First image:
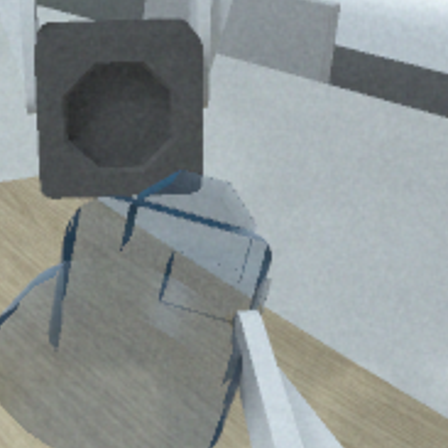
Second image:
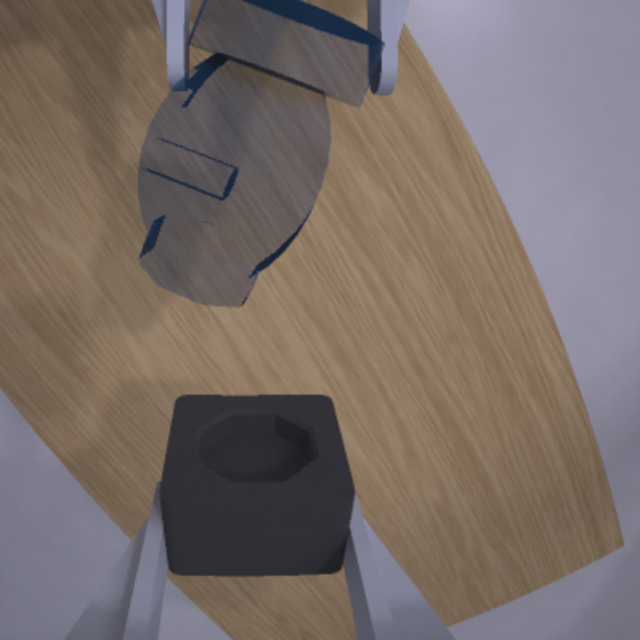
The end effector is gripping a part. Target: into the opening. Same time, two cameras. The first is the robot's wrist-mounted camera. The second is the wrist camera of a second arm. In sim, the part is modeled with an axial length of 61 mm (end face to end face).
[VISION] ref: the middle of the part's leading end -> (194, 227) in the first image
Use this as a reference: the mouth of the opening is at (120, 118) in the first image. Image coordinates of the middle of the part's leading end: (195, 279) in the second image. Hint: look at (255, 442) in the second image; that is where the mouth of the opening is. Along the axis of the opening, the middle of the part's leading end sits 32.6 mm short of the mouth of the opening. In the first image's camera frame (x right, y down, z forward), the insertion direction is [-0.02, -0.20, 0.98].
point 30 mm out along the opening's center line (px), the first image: (127, 157)
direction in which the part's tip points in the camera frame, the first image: [0.33, -0.22, 0.92]
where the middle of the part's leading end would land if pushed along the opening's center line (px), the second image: (199, 405)
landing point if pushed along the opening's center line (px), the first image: (176, 175)
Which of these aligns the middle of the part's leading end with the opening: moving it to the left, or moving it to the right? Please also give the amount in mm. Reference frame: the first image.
left, 9 mm
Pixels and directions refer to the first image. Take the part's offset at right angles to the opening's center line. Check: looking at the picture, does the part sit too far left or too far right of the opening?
Too far right
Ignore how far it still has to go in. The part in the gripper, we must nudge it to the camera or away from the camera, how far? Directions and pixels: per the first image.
To the camera, 17 mm.
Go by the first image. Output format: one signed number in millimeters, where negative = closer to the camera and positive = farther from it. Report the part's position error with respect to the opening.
17
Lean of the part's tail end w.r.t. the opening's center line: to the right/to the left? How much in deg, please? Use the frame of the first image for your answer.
left, 20°
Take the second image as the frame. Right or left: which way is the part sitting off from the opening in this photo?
left
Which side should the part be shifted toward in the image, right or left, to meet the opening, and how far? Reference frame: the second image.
Right, 13 mm
